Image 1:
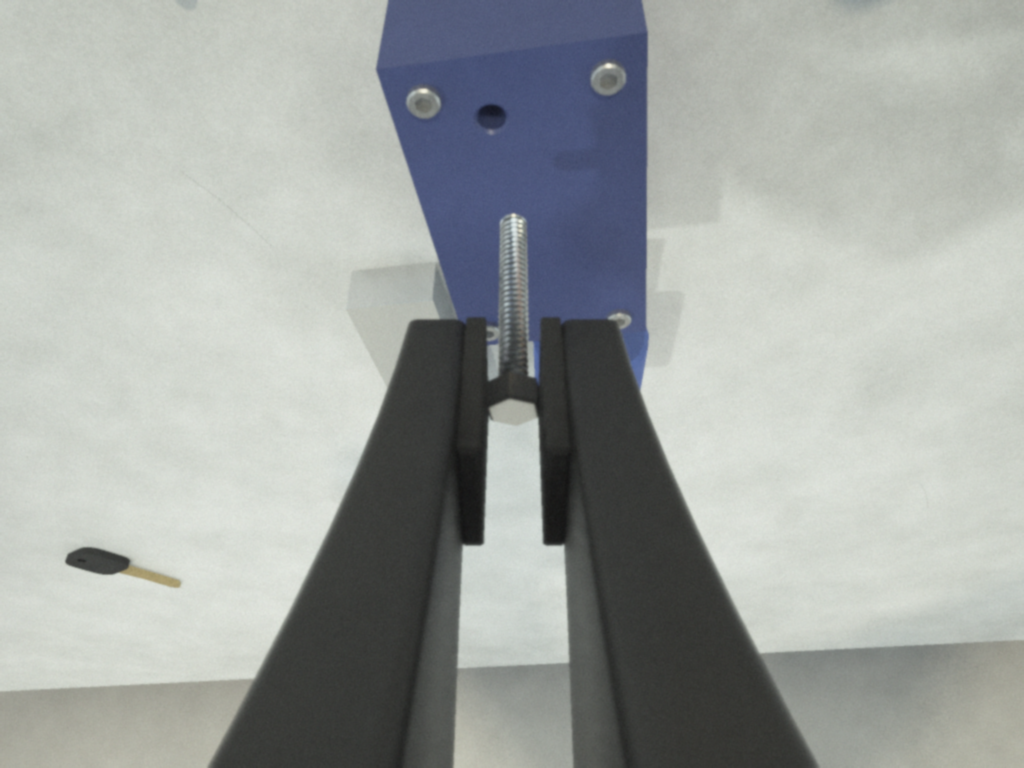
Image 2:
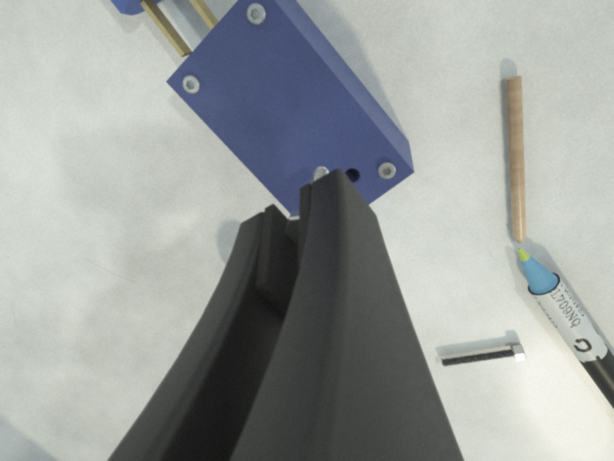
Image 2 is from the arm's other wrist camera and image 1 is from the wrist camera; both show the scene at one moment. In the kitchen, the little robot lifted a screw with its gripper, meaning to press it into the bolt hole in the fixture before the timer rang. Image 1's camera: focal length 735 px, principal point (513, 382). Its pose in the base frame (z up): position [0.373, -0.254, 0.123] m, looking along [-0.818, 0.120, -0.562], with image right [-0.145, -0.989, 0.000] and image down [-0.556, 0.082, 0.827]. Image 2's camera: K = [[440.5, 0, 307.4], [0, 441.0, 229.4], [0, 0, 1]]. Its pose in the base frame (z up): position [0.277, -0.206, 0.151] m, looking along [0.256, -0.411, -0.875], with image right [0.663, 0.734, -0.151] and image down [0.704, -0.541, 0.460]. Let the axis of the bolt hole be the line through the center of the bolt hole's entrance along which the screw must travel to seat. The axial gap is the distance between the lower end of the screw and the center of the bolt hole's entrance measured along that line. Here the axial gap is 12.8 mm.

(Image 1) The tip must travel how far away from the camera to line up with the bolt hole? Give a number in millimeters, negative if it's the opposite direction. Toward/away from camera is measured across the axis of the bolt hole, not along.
-8.3
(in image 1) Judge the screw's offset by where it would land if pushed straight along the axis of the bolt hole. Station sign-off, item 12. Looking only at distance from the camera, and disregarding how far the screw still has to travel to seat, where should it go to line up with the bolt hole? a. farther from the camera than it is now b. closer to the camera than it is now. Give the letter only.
b
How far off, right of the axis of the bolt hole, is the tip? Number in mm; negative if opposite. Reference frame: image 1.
3.4
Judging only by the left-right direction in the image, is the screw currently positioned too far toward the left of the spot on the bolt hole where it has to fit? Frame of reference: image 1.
No
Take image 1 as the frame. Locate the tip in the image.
(513, 222)
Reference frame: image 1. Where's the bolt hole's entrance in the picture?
(491, 119)
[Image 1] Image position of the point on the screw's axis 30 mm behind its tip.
(513, 394)
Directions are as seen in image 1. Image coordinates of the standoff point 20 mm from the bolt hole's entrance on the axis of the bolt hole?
(488, 214)
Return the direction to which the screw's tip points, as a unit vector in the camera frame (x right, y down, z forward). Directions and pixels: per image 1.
[0.00, -0.83, 0.56]
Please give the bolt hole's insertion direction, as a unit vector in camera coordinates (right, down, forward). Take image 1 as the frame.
[0.00, -0.83, 0.56]
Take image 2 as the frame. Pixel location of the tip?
(321, 173)
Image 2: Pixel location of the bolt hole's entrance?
(351, 176)
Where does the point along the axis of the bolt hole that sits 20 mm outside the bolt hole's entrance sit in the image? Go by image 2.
(346, 204)
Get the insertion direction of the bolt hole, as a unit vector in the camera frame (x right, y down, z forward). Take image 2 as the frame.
[0.15, -0.46, 0.87]
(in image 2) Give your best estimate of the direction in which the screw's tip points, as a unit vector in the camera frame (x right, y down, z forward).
[0.15, -0.46, 0.88]
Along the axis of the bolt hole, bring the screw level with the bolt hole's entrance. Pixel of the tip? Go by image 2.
(327, 157)
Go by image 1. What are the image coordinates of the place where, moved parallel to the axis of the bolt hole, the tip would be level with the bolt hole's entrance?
(513, 165)
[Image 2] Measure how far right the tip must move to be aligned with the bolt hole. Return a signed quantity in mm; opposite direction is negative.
8.2
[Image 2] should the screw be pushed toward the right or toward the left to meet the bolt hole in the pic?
toward the right
